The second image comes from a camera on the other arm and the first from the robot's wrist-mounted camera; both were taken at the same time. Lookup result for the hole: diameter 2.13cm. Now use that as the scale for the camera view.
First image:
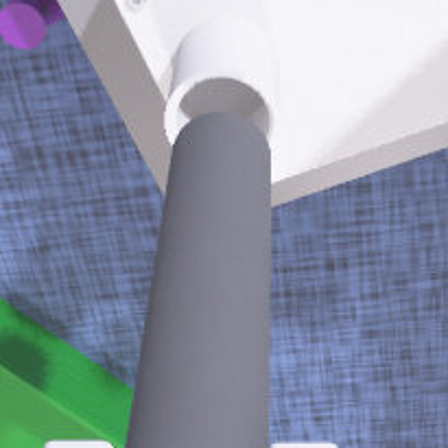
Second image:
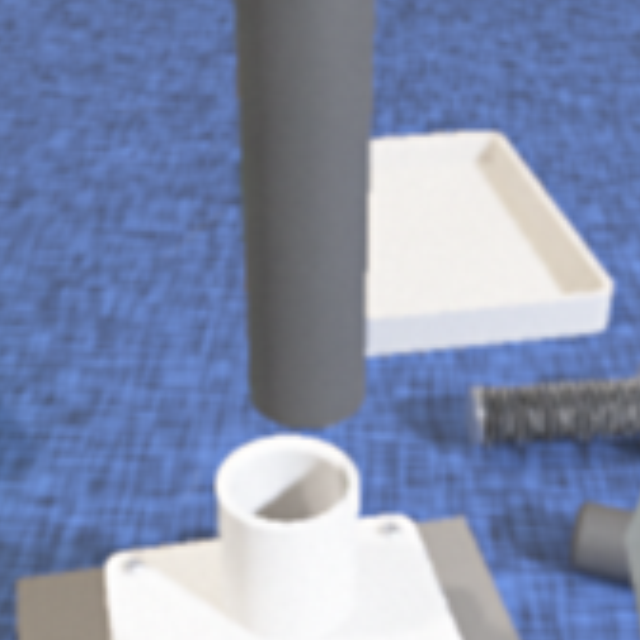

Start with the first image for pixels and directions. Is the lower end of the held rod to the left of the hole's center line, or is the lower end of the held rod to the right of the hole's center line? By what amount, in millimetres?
right, 0.3 mm
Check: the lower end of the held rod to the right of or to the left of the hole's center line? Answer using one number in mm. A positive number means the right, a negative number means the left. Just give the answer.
0.3
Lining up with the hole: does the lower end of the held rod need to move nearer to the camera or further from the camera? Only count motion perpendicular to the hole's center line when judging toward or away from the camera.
further
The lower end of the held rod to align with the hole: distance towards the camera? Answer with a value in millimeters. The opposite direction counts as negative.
-3.8
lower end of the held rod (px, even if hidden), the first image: (222, 152)
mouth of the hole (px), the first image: (222, 123)
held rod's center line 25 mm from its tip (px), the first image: (216, 219)
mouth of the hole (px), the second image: (287, 481)
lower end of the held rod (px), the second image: (307, 401)
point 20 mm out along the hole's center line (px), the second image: (287, 395)
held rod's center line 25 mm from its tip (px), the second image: (306, 280)
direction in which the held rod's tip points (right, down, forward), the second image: [0.01, 0.84, 0.54]
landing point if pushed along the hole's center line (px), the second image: (307, 486)
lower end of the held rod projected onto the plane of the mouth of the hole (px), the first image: (225, 108)
